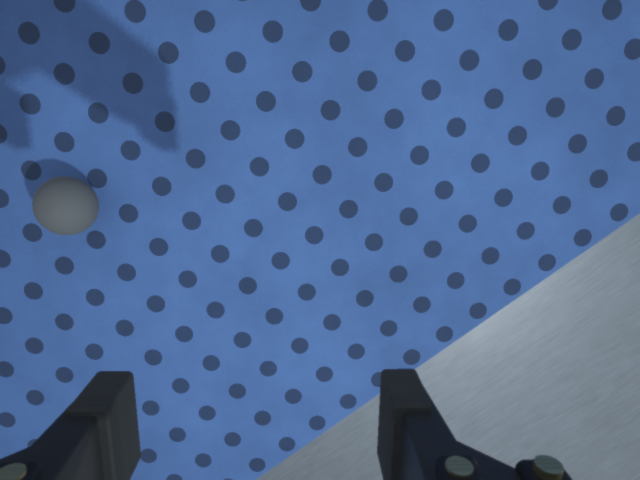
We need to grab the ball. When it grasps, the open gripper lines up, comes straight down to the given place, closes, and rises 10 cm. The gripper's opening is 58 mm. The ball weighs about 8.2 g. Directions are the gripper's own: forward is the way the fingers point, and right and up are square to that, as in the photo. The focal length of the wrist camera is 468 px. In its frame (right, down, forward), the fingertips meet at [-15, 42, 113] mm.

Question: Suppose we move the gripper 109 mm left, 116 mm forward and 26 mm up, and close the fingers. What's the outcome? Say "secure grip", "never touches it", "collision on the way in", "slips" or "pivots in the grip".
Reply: never touches it
